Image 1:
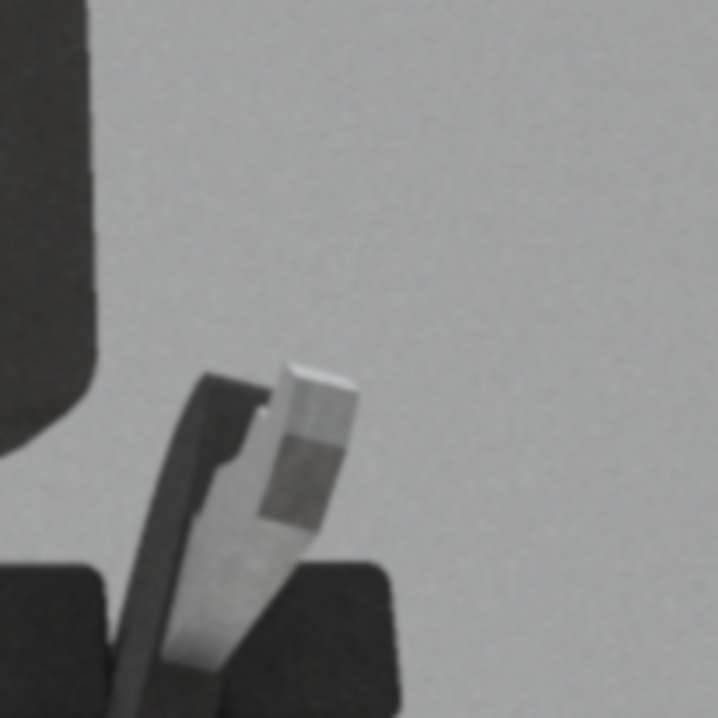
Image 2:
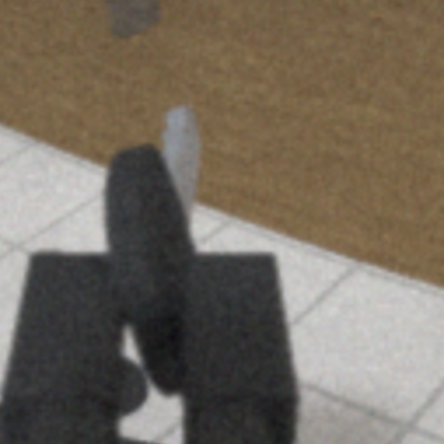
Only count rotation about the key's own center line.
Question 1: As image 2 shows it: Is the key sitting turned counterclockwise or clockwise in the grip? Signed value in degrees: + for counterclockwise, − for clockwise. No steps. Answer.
16

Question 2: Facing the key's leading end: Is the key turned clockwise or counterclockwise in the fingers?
Clockwise

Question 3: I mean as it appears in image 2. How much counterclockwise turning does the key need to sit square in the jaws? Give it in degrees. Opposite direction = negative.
-16

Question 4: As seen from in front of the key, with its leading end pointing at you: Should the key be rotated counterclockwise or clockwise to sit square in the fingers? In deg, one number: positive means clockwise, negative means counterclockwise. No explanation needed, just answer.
-16
